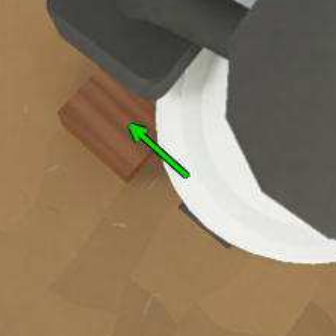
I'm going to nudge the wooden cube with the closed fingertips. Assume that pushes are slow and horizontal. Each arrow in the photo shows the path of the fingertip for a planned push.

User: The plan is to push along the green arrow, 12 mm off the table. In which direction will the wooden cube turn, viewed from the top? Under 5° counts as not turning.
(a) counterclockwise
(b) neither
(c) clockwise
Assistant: b
